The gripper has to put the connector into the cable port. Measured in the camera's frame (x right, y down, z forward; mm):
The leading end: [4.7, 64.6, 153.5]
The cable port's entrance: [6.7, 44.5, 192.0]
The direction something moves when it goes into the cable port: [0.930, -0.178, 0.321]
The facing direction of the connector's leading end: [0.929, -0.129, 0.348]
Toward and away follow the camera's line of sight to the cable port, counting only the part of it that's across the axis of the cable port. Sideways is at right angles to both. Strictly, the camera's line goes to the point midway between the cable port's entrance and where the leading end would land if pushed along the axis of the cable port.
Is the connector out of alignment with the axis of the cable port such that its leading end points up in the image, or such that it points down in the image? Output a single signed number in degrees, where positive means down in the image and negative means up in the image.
+2
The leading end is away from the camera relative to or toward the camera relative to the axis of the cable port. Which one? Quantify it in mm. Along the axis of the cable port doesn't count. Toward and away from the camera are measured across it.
Toward, 26.8 mm
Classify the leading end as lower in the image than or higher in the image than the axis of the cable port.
Lower
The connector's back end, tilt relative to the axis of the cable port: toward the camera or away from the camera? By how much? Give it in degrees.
Toward, 2 degrees
